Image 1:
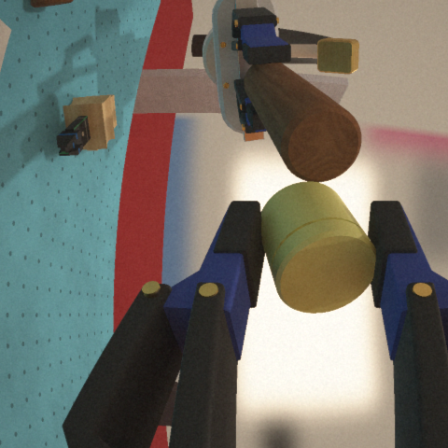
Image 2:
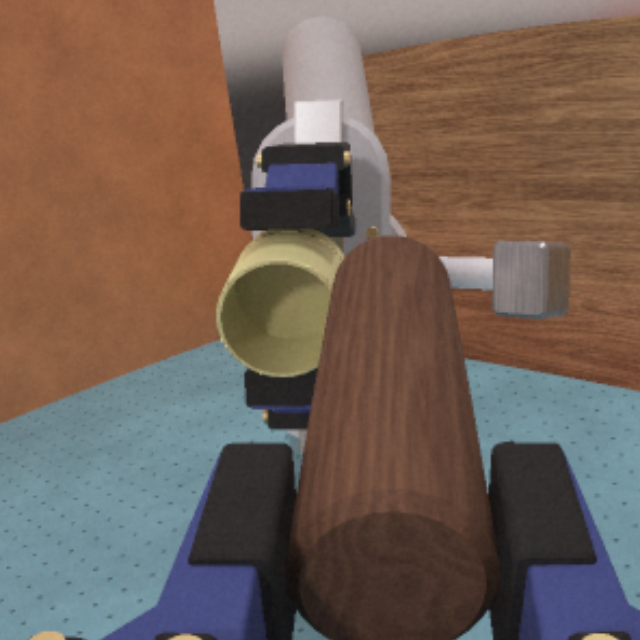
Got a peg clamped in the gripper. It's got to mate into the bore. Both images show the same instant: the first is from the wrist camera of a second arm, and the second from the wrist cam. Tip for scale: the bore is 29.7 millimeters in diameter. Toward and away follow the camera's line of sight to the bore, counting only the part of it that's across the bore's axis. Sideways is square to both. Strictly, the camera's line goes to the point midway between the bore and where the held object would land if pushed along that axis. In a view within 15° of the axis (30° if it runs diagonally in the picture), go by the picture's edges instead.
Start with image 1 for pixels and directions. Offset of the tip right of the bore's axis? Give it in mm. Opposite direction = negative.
19.9

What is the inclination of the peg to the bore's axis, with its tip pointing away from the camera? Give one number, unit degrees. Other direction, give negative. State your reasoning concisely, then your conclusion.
Tip at (324, 146)
50 mm back along its center line: (290, 107)
If it were straight, that would be at (290, 107)
The difference has a component of 0.0 px towards the camera
At about 2.07 px/mm, that's 0.0 / 2.07 = 0.0 mm
Its tail end leans asin(0.0 / 50) = 0° that way
=> 0

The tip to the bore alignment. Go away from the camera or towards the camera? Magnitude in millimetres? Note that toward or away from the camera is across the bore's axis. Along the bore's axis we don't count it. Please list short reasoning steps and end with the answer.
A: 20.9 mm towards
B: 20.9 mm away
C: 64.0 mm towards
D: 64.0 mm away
Image 1: tip at (324, 146), bore at (302, 220)
Image 2: tip at (391, 288), bore at (279, 320)
Let g be the gap along the axis, d the offset away from image 1's camera, and s the offset to the right in image 1
s ≈ 19.9 mm
In image 1 it looks 18.8 mm out along the axis: 0.59 g - 0.8 d + 0.1 s = 18.8
In image 2 it looks 23.5 mm across the axis (right is positive): -0.99 d + 0.14 s = 23.5
Solving: g = 0.1 mm, d = -20.9 mm
=> B

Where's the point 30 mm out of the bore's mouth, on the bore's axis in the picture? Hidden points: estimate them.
(284, 183)

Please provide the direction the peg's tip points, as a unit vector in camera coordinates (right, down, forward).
[0.28, 0.56, -0.78]

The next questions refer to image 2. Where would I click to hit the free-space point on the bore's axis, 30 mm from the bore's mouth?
(264, 372)

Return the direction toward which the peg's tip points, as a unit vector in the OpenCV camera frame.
[-0.01, -0.58, 0.82]

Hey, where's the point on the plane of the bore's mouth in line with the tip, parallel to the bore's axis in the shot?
(391, 288)

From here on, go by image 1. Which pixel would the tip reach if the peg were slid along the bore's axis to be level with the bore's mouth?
(324, 147)
